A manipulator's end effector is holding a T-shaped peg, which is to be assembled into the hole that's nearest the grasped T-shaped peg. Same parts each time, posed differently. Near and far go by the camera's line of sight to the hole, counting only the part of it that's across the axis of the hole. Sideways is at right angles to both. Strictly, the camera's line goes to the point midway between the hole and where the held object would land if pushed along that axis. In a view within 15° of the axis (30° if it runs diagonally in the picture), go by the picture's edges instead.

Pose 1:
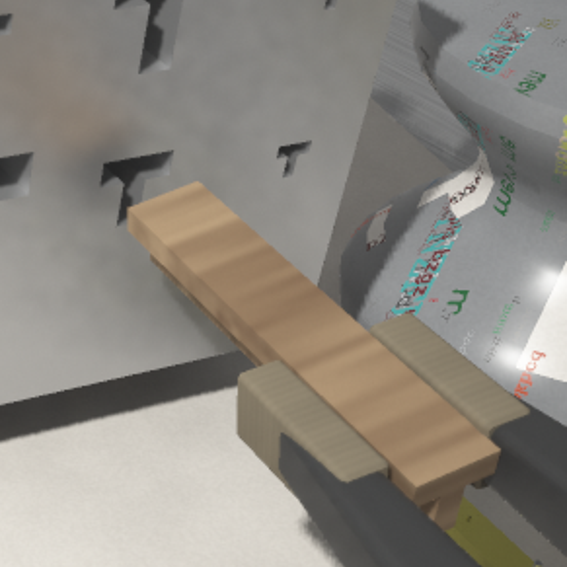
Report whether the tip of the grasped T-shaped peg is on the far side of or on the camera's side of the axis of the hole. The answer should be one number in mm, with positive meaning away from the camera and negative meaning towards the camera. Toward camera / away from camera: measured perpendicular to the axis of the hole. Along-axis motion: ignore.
1
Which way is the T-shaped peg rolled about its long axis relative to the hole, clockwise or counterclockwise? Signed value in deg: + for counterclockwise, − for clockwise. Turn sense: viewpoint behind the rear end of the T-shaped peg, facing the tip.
10

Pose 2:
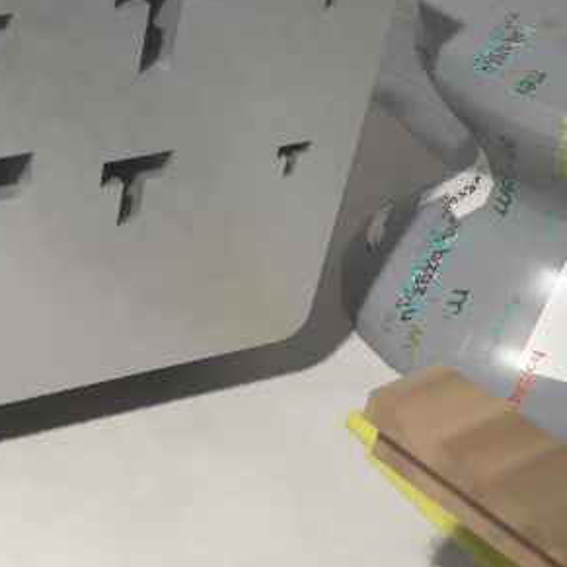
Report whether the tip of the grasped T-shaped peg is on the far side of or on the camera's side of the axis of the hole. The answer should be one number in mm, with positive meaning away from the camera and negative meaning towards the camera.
-1
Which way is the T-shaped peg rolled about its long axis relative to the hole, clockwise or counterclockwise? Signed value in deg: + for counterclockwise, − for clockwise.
1
